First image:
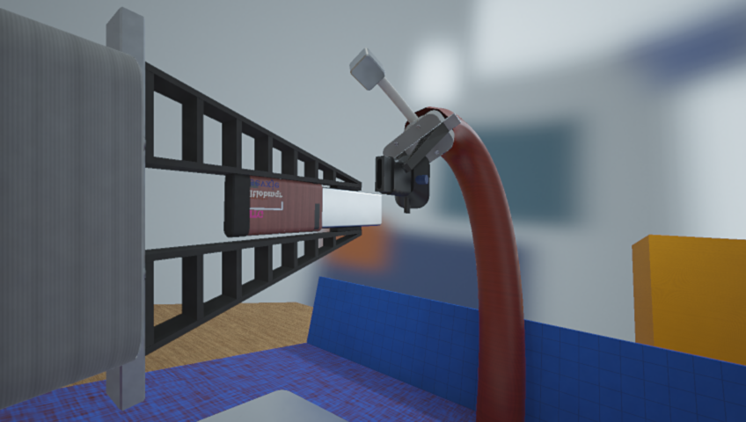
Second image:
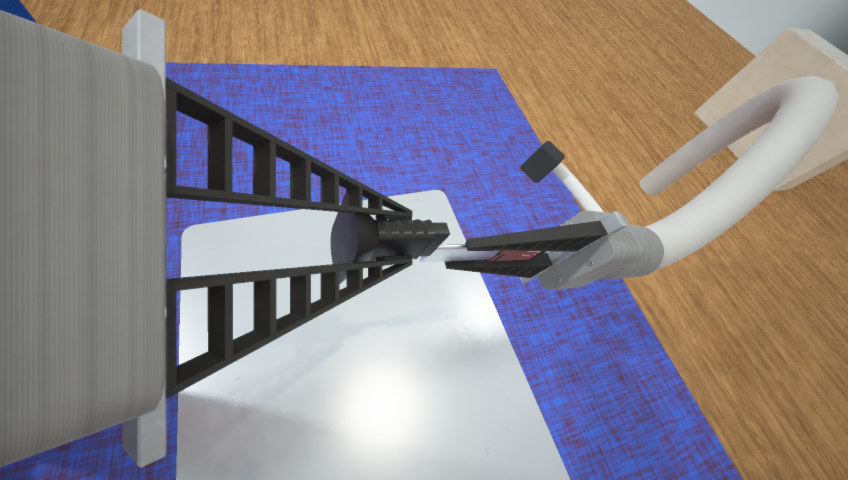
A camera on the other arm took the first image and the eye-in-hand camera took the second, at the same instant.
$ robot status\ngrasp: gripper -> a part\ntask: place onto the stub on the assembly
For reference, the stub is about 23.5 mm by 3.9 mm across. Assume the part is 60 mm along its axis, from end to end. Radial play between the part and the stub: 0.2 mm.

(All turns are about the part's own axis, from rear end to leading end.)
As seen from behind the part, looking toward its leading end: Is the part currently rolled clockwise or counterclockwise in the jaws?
counterclockwise

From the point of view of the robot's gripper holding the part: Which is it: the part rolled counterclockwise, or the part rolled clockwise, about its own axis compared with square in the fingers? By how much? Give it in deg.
30° counterclockwise

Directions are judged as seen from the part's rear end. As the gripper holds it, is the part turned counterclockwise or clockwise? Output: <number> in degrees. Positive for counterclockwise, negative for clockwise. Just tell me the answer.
30

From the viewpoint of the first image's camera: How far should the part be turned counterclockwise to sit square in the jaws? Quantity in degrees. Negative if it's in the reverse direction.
30
